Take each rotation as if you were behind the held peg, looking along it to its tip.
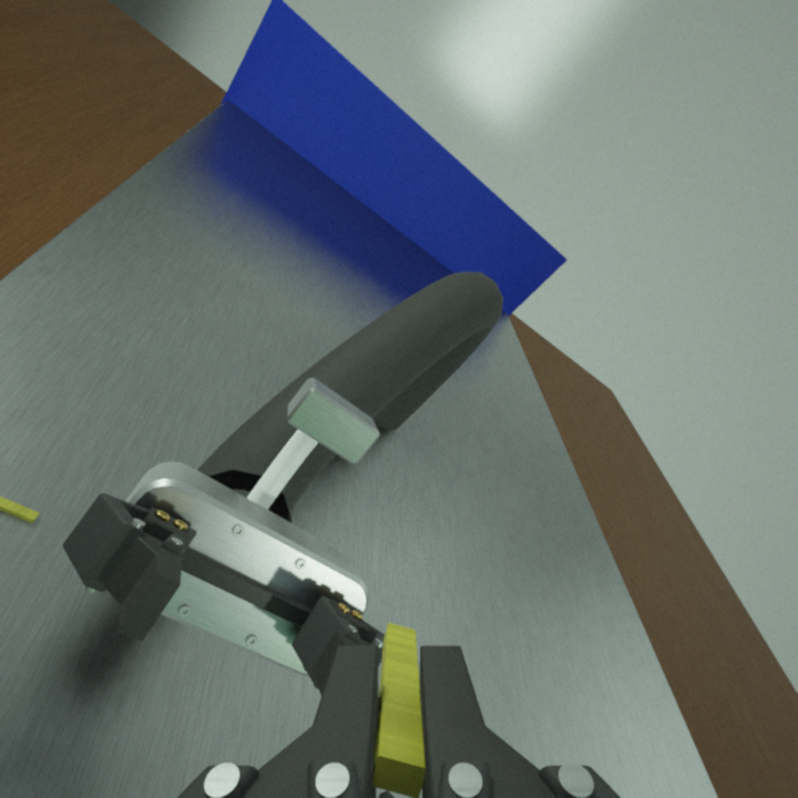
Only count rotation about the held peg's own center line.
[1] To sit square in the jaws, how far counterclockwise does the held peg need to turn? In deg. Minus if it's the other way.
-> +14
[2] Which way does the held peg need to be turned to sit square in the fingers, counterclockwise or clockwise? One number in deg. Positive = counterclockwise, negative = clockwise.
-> +14
